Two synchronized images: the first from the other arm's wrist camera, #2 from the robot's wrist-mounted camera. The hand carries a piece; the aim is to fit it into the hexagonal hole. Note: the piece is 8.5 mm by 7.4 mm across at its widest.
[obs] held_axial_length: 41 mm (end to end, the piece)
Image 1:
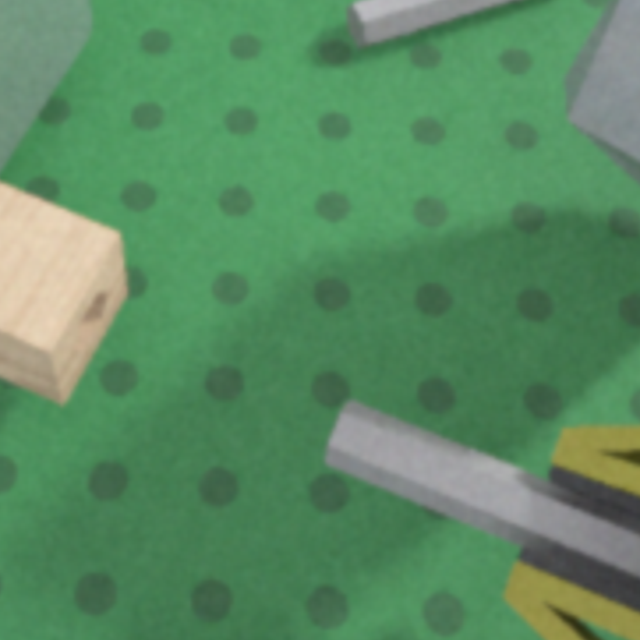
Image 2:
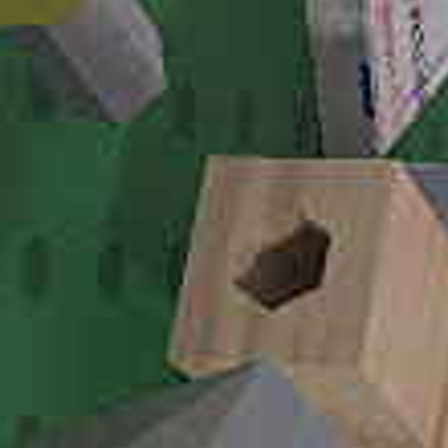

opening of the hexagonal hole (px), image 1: (91, 320)
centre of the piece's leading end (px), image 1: (337, 431)
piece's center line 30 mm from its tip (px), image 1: (569, 527)
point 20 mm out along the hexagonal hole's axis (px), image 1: (229, 381)
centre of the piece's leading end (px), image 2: (113, 75)
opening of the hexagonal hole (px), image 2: (281, 259)
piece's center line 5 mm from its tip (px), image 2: (90, 43)
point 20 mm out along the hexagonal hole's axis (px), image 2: (197, 160)
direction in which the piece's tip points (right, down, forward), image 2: [0.39, 0.25, 0.88]
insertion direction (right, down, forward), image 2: [0.44, 0.26, 0.86]
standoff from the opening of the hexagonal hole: 35 mm
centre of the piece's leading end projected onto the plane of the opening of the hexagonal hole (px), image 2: (271, 259)
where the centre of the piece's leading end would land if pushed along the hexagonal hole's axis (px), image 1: (92, 323)

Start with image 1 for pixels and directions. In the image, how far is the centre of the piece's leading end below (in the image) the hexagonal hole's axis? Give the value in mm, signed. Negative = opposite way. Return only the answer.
0

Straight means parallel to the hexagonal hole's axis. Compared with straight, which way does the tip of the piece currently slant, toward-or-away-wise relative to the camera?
Away from the camera

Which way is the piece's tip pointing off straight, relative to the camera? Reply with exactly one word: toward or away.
away

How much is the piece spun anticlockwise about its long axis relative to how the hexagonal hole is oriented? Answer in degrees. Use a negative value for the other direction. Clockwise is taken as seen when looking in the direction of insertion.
19

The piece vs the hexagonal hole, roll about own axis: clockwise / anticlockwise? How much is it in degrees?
anticlockwise, 19°

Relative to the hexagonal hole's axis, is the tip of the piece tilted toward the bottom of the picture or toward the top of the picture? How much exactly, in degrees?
down, 1°

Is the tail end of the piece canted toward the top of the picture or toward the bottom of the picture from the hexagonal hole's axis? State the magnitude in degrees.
up, 1°
